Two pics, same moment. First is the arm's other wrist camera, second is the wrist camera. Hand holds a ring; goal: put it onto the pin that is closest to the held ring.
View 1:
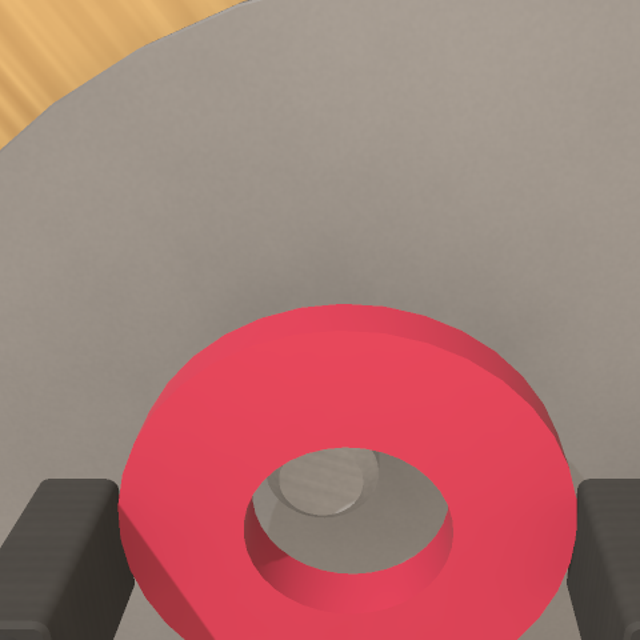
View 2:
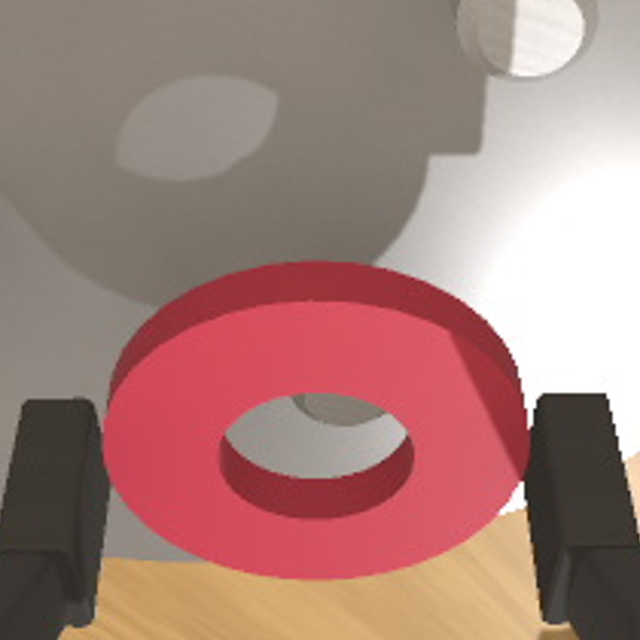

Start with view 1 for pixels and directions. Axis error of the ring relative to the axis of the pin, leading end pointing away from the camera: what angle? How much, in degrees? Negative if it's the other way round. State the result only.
0
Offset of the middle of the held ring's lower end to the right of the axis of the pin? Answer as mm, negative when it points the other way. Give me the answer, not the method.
4.0
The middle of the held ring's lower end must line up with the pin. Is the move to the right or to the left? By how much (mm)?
4.0 mm left
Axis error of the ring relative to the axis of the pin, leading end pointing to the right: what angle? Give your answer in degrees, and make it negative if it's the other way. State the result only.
0
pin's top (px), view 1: (321, 481)
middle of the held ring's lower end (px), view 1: (350, 497)
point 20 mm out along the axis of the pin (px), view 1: (307, 593)
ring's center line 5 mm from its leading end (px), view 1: (349, 523)
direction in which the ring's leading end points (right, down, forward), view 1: [-0.01, -0.43, 0.90]
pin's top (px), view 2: (346, 399)
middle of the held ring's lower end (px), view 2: (315, 418)
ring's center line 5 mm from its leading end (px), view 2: (316, 447)
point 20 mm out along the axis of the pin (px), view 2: (350, 520)
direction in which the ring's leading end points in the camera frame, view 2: [0.07, -0.77, 0.64]
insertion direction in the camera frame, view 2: [0.07, -0.77, 0.64]
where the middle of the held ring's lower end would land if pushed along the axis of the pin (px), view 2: (315, 399)
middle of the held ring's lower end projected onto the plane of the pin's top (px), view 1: (352, 481)
